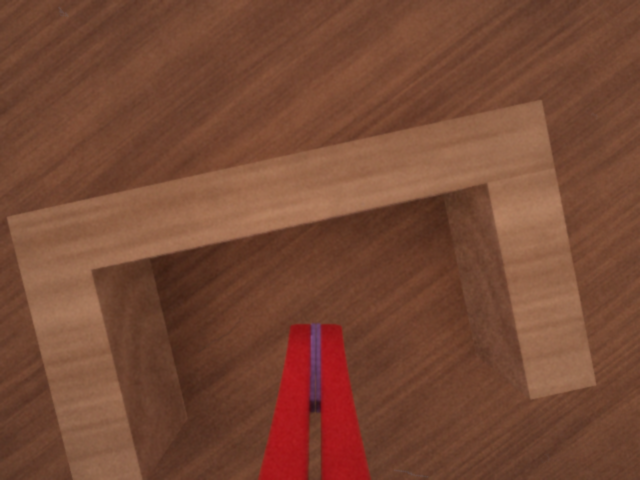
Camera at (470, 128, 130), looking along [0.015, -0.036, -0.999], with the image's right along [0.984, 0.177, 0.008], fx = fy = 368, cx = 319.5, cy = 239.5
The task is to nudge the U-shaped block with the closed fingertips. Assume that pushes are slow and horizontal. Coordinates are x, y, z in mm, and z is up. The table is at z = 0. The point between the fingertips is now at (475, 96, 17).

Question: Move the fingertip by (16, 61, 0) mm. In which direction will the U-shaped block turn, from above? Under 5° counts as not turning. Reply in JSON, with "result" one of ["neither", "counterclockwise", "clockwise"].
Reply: {"result": "counterclockwise"}

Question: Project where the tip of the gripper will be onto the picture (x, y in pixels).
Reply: (403, 143)

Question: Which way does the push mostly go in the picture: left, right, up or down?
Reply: up

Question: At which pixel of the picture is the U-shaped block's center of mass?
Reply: (299, 253)

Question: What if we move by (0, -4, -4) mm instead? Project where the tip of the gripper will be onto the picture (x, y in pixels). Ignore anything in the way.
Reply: (313, 338)
